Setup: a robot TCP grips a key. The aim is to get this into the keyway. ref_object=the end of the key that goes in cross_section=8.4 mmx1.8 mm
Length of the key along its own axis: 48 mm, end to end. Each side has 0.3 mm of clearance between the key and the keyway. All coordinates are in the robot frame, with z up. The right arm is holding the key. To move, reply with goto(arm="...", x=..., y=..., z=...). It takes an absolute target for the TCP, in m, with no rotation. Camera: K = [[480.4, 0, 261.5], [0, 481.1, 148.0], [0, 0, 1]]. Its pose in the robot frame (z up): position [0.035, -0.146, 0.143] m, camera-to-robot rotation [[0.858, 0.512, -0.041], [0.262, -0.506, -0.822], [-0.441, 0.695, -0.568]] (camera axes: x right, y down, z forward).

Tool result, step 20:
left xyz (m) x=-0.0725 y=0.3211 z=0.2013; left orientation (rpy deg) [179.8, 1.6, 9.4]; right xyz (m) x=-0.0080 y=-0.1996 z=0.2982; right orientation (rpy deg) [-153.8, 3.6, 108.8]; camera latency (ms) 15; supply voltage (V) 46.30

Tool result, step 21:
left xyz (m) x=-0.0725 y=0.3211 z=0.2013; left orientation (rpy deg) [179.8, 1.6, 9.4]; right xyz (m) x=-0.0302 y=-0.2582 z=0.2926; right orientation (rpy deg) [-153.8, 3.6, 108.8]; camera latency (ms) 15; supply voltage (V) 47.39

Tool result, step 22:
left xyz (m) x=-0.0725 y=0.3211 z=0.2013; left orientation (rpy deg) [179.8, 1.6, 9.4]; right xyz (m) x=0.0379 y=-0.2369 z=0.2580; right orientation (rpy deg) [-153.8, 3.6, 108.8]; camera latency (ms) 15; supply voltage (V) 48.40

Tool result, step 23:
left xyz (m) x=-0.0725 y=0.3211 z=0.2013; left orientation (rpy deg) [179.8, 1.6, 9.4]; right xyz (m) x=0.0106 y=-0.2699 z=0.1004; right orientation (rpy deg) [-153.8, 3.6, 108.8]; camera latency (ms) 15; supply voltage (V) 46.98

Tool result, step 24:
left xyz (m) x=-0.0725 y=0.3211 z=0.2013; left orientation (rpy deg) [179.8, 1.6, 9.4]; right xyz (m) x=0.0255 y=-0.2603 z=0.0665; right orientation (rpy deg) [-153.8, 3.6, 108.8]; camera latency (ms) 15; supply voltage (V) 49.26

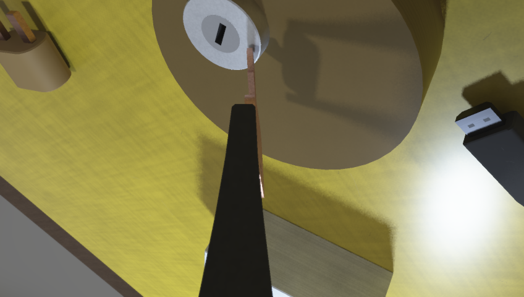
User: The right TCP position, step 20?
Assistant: x=-0.0080 y=-0.1996 z=0.2982
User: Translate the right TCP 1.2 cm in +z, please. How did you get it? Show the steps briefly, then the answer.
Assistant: Now at x=0.0255 y=-0.2603 z=0.0665
Move by x=0.0000 y=0.0000 z=0.0120
x: 0.0255 + 0.0000 = 0.0255
y: -0.2603 + 0.0000 = -0.2603
z: 0.0665 + 0.0120 = 0.0785
Final answer: goto(arm="right", x=0.0255, y=-0.2603, z=0.0785)
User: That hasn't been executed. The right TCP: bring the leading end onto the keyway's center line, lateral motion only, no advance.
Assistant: goto(arm="right", x=0.0142, y=-0.2617, z=0.0665)
